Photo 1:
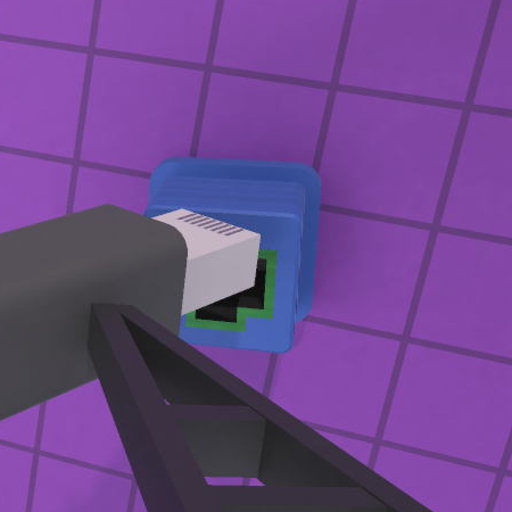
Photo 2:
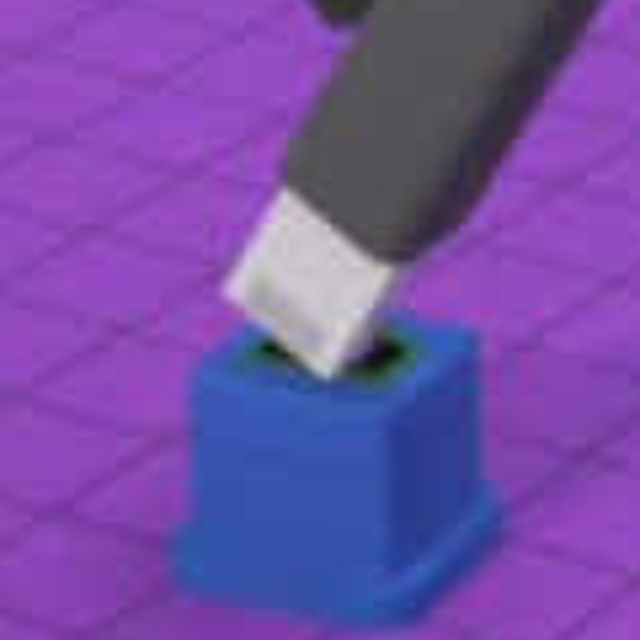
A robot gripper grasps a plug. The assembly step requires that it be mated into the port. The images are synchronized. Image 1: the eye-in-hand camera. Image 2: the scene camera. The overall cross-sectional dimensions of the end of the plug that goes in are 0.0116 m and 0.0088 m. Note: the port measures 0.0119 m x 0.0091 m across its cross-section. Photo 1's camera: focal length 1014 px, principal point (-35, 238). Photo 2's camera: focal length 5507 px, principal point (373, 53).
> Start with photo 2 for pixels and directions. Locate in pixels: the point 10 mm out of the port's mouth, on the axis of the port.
(330, 243)

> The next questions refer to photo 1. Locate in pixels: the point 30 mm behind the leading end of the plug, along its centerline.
(44, 307)

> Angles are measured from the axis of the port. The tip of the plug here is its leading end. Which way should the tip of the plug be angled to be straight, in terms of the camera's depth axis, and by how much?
Away from the camera, 8°

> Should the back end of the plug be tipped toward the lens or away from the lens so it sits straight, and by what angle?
Toward the lens, 8°

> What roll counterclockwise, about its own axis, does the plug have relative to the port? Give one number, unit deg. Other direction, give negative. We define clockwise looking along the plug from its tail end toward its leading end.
-4

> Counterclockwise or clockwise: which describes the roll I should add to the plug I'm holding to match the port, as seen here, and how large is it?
Counterclockwise, 4°.

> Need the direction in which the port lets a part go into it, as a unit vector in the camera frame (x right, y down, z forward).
[0.33, -0.30, 0.89]

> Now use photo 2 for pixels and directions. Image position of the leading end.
(293, 323)

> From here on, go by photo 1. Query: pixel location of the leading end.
(218, 246)

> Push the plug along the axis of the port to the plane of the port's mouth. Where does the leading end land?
(222, 233)

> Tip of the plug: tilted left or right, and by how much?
Right by 29°

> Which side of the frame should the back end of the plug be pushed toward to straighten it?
Right

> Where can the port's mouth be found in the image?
(217, 280)

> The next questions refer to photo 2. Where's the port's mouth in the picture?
(333, 350)

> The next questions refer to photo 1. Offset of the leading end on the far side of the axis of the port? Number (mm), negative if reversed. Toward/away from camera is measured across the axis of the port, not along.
-6.2

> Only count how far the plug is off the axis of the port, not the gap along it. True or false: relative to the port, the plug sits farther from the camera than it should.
False

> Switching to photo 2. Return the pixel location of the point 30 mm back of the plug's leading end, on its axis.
(449, 66)

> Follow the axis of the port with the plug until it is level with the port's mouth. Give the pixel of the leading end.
(295, 378)
